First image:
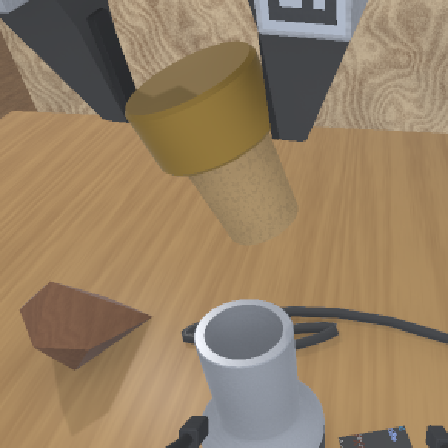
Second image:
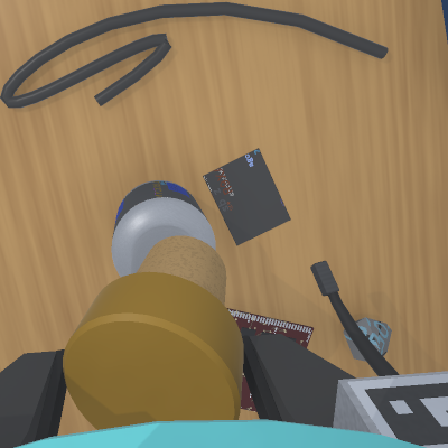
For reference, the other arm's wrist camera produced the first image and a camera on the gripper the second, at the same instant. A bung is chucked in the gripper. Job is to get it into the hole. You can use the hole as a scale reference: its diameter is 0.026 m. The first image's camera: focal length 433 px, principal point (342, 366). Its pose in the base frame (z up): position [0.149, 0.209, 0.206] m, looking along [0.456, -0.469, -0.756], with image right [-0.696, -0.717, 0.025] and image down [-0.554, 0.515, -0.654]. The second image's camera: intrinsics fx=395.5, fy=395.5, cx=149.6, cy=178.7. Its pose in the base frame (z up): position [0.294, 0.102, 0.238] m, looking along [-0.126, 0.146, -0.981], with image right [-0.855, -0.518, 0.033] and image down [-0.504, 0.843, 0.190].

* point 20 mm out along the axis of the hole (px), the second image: (179, 334)
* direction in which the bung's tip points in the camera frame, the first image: [0.30, 0.56, 0.77]
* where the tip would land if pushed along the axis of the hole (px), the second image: (175, 240)
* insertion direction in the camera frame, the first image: [-0.03, 0.65, 0.76]
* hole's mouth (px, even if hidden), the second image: (173, 303)
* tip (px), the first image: (263, 219)
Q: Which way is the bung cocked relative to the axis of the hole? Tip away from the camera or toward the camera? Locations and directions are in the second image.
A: toward
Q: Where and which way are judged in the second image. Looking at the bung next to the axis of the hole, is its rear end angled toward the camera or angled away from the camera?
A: away
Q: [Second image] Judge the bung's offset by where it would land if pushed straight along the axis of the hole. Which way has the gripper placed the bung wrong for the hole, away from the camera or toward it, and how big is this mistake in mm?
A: Toward the camera, 24 mm.
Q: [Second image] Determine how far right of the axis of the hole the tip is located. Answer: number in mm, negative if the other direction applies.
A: 6
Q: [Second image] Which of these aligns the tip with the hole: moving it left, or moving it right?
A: left
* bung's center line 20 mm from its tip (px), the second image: (170, 317)
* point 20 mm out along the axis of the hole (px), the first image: (234, 282)
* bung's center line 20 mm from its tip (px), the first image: (232, 162)
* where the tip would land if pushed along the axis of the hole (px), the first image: (271, 286)
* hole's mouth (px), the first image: (244, 330)
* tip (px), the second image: (184, 272)
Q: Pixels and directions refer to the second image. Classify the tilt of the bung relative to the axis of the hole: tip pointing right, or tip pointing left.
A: right
